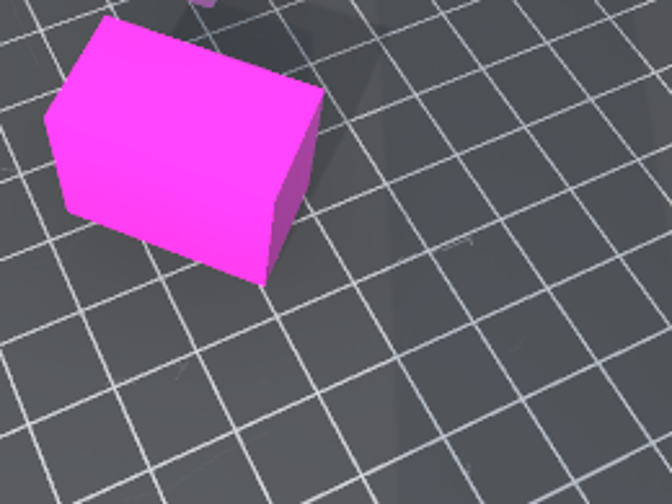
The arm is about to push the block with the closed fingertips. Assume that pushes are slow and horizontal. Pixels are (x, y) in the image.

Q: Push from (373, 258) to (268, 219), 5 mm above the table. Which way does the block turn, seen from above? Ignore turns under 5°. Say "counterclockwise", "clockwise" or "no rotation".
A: no rotation
